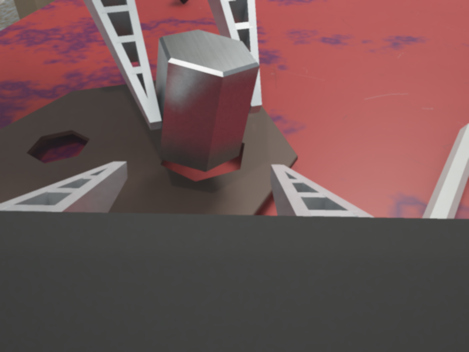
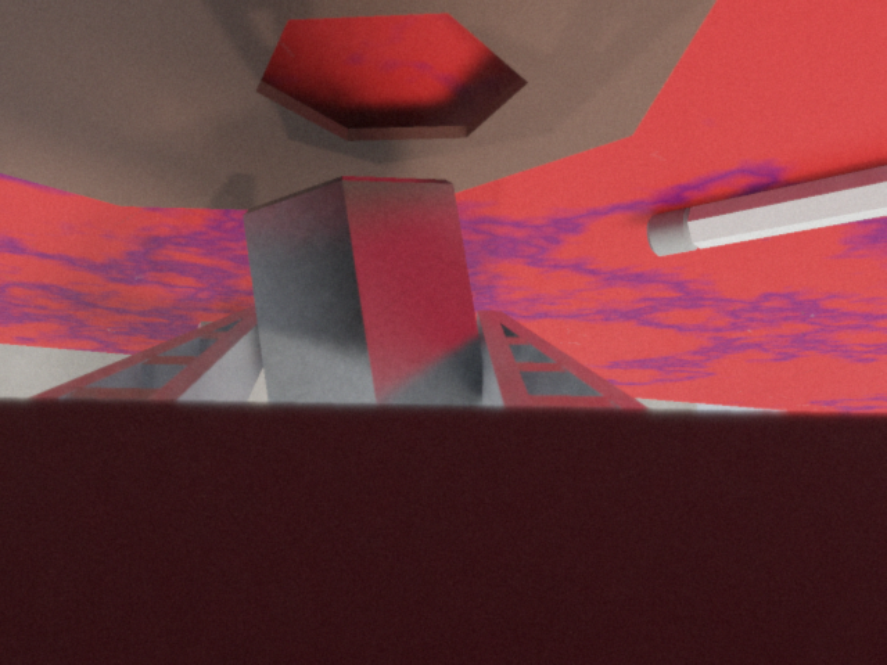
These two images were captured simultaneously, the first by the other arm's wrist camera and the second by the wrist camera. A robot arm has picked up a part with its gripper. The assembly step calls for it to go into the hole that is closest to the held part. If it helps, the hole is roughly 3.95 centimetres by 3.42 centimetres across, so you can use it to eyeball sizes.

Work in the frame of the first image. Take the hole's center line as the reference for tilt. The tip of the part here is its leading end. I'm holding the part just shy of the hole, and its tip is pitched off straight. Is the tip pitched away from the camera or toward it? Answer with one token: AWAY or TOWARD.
AWAY
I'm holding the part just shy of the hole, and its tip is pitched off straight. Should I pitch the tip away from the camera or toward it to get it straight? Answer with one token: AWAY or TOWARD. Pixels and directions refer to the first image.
TOWARD
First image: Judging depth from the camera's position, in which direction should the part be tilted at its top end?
Away from the camera's position
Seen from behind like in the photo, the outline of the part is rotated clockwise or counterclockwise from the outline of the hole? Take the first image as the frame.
counterclockwise
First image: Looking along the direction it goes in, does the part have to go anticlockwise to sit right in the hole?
No
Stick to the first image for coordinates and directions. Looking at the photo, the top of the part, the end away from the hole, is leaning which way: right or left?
right
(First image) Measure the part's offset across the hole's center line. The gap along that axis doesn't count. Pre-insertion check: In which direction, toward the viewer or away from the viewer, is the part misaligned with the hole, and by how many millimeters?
Toward the viewer, 13.9 mm
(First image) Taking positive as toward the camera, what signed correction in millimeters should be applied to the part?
-13.9 mm
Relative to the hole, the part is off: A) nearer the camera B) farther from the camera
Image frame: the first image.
A
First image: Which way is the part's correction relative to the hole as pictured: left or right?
Right
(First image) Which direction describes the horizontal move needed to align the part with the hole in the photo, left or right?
Right
